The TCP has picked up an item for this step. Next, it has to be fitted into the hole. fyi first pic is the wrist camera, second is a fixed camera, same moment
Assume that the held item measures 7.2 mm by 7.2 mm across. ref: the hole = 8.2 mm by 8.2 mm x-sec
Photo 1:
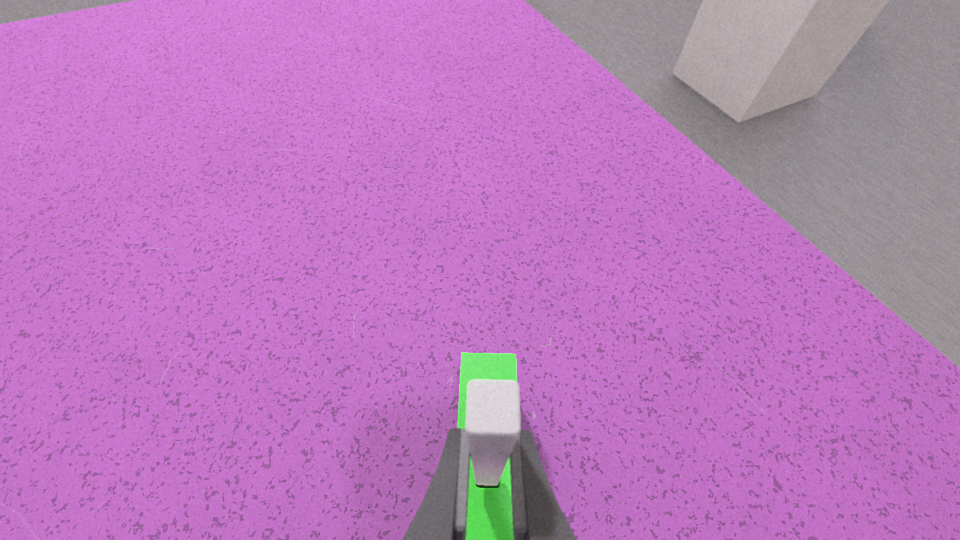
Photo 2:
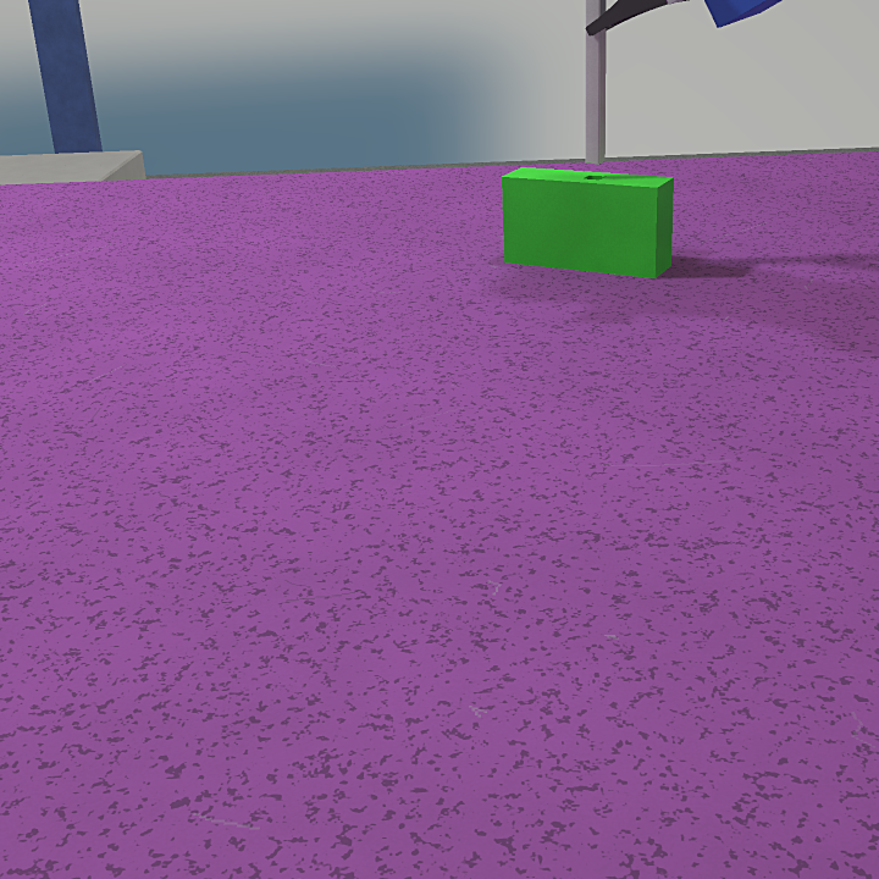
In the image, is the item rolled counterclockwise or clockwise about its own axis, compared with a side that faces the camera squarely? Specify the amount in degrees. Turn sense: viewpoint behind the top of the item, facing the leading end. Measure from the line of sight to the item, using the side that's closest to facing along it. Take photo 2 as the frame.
Unclear from this view: somewhere between 45 degrees clockwise and 10 degrees clockwise. A closer look or another angle would help.
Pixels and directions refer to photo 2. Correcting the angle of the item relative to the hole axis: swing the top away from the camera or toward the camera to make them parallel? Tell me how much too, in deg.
0 degrees
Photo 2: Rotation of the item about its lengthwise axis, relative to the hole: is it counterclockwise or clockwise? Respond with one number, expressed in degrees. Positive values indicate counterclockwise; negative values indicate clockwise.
0
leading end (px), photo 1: [487, 472]
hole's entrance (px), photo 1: [488, 473]
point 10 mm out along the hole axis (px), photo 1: [488, 470]
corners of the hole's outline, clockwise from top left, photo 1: [475, 459], [500, 459], [500, 488], [475, 487]
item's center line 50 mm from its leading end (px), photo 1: [489, 445]
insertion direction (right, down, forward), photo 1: [0.01, 0.55, 0.84]
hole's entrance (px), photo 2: [594, 177]
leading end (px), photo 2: [595, 162]
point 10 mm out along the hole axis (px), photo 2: [594, 154]
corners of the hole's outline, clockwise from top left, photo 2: [582, 178], [590, 174], [607, 176], [599, 179]
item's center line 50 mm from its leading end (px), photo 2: [595, 45]
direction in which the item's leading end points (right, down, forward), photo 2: [0.05, 0.91, 0.41]
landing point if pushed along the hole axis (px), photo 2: [595, 177]
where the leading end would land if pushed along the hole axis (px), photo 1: [486, 474]
